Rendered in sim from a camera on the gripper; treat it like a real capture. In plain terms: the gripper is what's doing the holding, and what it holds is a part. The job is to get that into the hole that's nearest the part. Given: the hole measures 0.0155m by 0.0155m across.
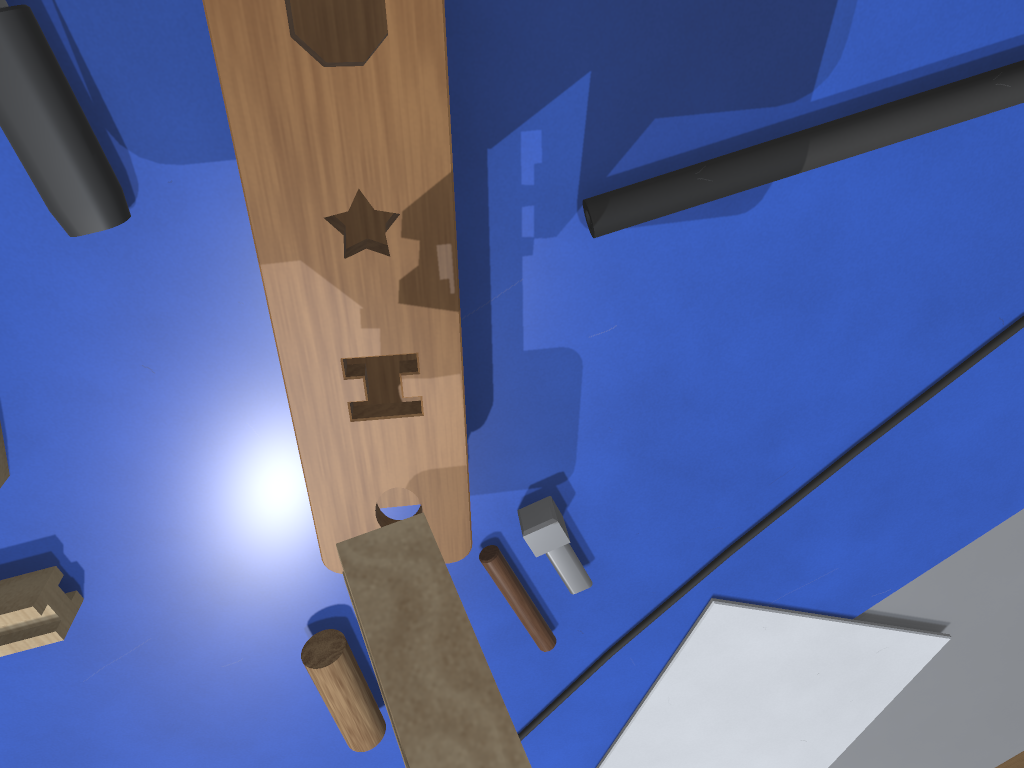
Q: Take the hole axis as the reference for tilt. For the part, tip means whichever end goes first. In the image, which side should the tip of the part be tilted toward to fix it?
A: Right
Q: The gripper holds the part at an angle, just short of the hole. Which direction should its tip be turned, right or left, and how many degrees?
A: Right, 20 degrees
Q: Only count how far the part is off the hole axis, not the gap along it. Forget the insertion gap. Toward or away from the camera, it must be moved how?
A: Toward the camera
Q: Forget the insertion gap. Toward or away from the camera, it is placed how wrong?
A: Too far away from the camera
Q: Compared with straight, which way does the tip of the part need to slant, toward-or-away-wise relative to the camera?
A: Away from the camera
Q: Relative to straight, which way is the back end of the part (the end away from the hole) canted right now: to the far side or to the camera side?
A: Far side
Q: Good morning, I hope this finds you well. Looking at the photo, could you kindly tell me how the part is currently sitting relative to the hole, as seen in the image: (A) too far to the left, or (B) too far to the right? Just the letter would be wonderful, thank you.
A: B
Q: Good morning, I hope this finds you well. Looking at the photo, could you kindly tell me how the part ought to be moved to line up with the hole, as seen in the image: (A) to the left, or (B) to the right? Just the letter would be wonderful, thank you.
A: A
